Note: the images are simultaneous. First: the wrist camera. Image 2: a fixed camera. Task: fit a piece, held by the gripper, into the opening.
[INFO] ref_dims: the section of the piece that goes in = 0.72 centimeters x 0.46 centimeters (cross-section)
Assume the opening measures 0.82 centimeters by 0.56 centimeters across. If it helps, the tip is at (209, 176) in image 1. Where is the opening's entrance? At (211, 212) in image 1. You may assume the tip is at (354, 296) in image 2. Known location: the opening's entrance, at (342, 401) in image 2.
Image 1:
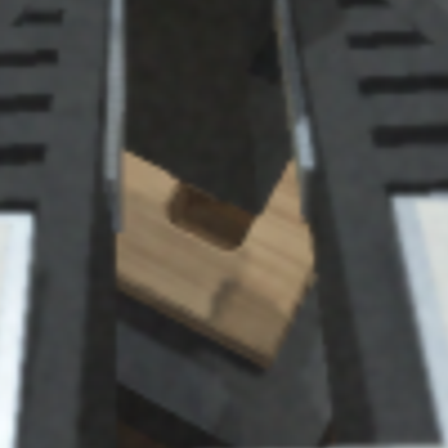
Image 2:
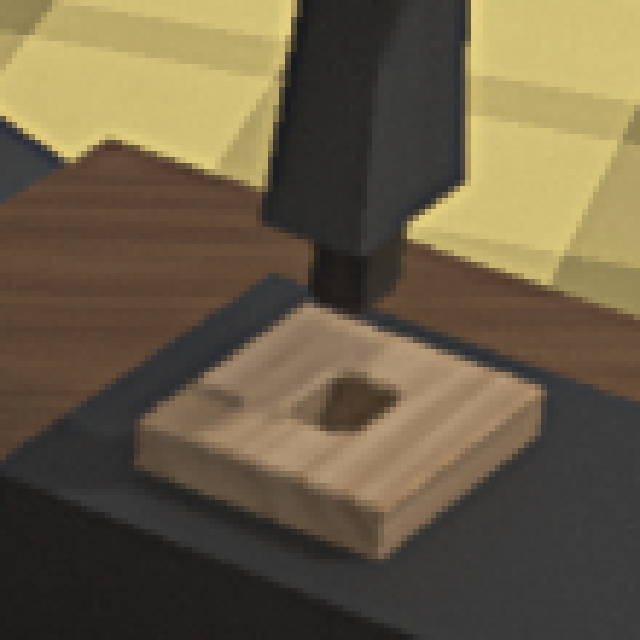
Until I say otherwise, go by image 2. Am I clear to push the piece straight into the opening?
Yes. It's lined up and straight, so push it straight in.
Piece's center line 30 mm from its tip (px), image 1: (200, 20)
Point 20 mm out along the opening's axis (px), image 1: (206, 123)
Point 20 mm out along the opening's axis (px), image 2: (367, 151)
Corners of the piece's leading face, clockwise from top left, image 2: (310, 303), (352, 273), (397, 289), (355, 319)
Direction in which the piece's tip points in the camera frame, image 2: [0.00, 0.87, 0.49]
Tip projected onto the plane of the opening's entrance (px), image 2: (343, 401)
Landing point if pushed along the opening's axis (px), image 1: (211, 211)
